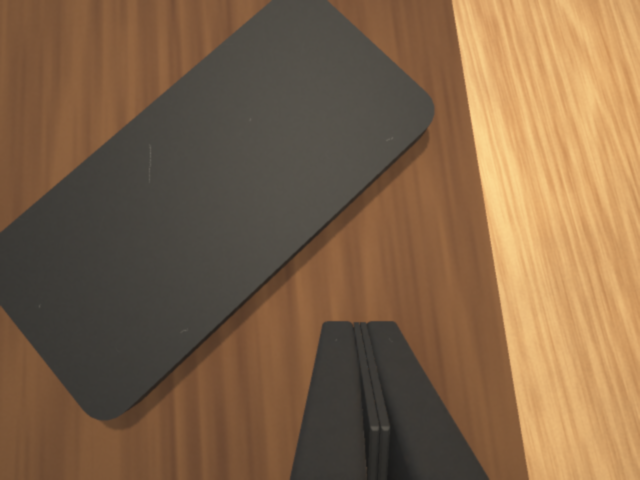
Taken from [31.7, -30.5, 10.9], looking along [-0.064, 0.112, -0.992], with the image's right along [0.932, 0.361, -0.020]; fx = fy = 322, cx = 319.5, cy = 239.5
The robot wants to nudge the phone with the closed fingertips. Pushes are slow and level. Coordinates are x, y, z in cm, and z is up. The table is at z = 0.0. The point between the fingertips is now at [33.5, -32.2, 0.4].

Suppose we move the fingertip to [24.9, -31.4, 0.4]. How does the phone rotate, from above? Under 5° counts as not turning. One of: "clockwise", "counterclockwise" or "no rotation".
clockwise
